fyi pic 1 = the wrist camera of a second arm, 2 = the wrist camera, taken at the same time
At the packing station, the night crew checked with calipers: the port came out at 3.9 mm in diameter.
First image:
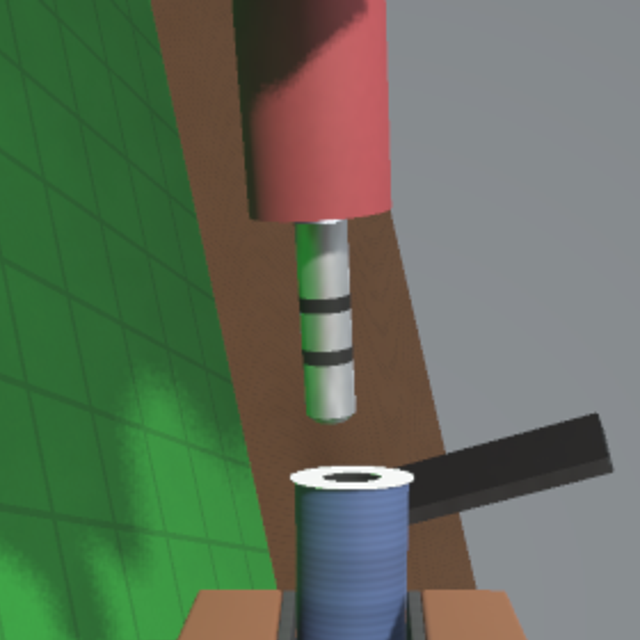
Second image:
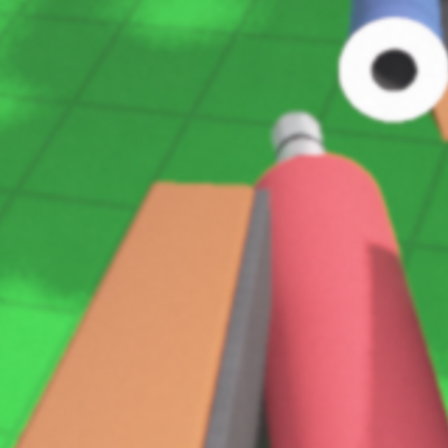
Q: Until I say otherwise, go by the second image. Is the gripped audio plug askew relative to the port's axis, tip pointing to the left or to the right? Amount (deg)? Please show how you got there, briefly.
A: Tip at (295,131)
30 mm back along its center line: (341,347)
If it were straight, that would be at (260,348)
The difference has a component of 80.5 px to the right
At about 17.5 px/mm, that's 80.5 / 17.5 = 4.6 mm
Its rear end leans asin(4.6 / 30) = 9° that way, so its tip points to the left
So: 9° left

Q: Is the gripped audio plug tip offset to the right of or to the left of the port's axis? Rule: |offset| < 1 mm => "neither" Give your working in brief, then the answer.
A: Tip at (295,131), port at (394,70)
Gap along the axis ≈ 2.7 mm
Pushed straight in, it lands at (297,117)
Its miss has a component of 92.2 px to the left
Scale that way ≈ 13.06 px/mm
Offset = 92.2 / 13.06 = 7.1 mm
So: left

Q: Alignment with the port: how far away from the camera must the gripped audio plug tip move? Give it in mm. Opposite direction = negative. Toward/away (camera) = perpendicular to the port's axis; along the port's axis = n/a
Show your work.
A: The second image: tip at (295,131), port at (394,70)
The first image: tip at (331,419), port at (351,477)
Let g be the gap along the axis, d the offset away from the second image's camera, and s the offset to the right in the second image
s ≈ -7.1 mm
In the second image it looks 4.6 mm out along the axis: 0.37 g + 0.92 d + 0.08 s = 4.6
In the first image it looks 4.1 mm out along the axis: 0.98 g + 0.07 d - 0.17 s = 4.1
Solving: g = 2.6 mm, d = 4.6 mm
So: -4.6
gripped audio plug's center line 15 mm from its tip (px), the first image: (319,196)
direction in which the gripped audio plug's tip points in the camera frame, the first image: [0.07, 0.90, 0.43]
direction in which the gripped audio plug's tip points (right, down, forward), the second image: [-0.10, -0.49, 0.87]
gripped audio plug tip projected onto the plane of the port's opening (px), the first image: (331,456)

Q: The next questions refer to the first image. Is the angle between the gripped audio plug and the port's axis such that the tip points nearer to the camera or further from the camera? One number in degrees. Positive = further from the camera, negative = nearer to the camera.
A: 8

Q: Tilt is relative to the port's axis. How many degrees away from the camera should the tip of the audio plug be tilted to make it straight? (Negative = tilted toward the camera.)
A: -8°
